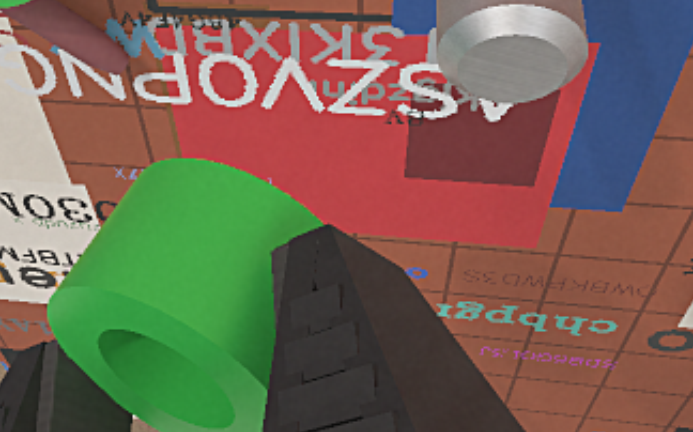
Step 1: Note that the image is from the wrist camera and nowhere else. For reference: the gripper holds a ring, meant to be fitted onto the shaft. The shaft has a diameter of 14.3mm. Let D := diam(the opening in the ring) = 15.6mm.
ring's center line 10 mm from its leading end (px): (199, 320)
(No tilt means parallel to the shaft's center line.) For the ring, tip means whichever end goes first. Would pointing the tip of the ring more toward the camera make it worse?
No
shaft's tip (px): (511, 70)
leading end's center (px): (242, 247)
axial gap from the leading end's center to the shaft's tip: 11.9 mm
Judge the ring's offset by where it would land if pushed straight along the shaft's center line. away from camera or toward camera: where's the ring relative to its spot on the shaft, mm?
away from camera, 18.4 mm
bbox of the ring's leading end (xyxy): [134, 156, 361, 329]
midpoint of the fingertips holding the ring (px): (194, 313)
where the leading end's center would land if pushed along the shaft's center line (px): (256, 159)
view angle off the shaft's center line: 49°
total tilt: 19°
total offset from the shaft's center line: 32.1 mm
